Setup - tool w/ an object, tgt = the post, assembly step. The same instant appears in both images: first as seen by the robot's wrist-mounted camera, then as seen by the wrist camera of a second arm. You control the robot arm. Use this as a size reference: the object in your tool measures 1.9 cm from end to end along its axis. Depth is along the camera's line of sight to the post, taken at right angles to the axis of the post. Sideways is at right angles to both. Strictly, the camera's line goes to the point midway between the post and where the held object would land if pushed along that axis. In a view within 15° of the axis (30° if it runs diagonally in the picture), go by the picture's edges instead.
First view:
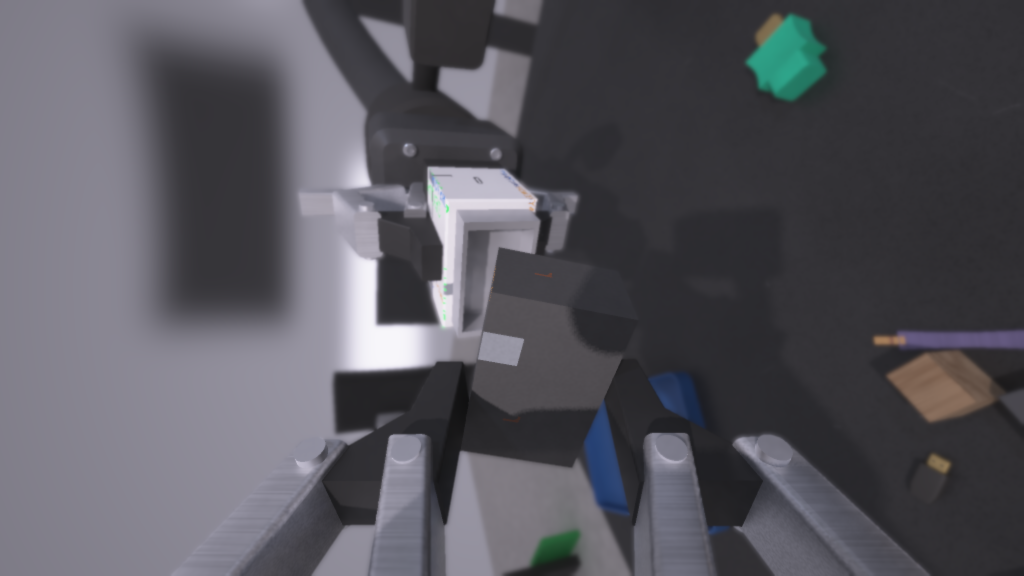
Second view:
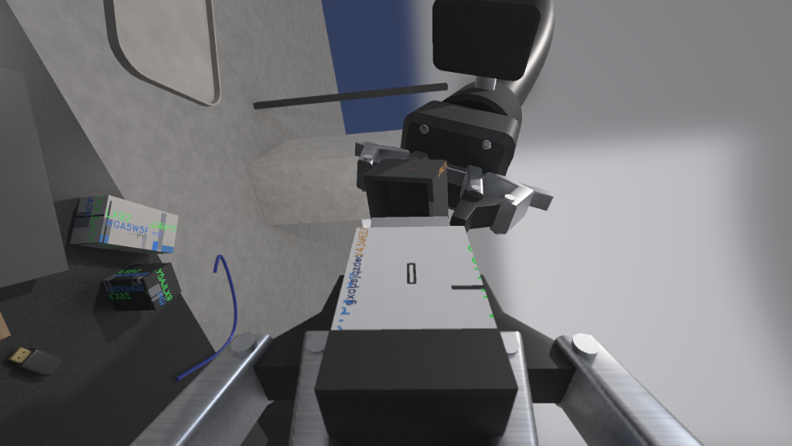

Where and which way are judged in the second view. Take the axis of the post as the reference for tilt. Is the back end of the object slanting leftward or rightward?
It slants rightward.
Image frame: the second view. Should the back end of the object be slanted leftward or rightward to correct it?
It should be slanted leftward.
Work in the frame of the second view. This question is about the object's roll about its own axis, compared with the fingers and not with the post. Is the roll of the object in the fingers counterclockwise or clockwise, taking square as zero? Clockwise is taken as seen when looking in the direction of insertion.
Clockwise
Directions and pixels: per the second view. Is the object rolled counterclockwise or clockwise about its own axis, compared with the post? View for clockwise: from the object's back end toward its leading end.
Clockwise
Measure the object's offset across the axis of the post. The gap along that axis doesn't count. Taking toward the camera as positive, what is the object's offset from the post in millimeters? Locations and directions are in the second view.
-0.8 mm
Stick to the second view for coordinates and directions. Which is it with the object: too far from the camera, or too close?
Too far from the camera, 0.8 mm.
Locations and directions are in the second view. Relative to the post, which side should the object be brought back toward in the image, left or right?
Right
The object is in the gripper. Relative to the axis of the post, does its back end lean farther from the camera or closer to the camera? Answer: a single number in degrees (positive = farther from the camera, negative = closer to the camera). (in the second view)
-0.6
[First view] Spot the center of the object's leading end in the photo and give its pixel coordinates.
x=536, y=336
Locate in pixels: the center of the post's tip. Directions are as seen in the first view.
x=496, y=282
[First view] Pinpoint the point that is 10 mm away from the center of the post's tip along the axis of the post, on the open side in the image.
x=507, y=301
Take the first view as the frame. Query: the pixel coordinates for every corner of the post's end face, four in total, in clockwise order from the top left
x=463, y=222, x=540, y=220, x=522, y=330, x=457, y=338
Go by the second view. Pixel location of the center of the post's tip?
x=410, y=269
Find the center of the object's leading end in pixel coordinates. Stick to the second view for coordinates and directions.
x=402, y=229
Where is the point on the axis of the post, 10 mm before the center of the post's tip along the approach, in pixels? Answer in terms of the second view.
x=409, y=250
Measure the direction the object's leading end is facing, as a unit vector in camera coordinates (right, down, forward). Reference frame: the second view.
[-0.37, 0.49, -0.79]
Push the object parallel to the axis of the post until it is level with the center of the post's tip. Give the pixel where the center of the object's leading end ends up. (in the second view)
x=401, y=271
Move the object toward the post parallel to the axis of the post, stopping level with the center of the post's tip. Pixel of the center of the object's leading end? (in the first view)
x=505, y=284
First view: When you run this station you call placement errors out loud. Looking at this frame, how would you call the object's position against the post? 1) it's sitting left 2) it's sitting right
2
